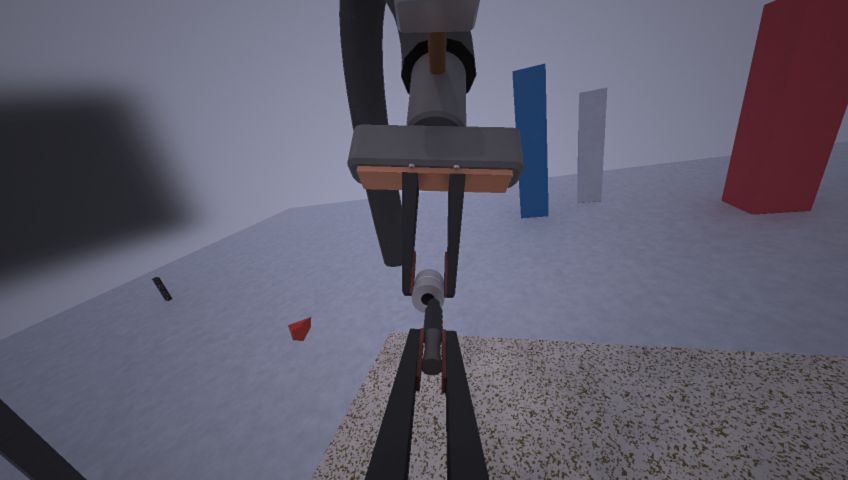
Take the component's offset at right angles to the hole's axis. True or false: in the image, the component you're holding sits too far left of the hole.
False
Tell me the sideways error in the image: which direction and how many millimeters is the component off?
Right, 4 mm
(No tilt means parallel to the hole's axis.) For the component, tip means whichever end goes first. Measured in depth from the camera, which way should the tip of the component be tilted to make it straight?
Away from the camera
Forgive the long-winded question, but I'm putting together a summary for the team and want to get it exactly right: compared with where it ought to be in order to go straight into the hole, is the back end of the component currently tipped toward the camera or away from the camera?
Away
